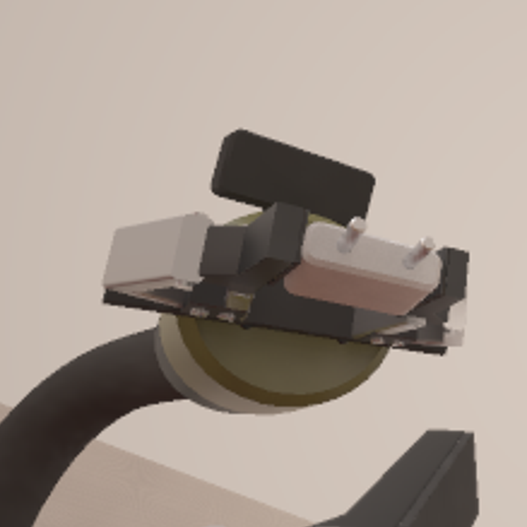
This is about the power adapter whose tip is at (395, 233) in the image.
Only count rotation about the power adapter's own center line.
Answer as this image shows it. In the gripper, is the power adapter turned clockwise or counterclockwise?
Clockwise
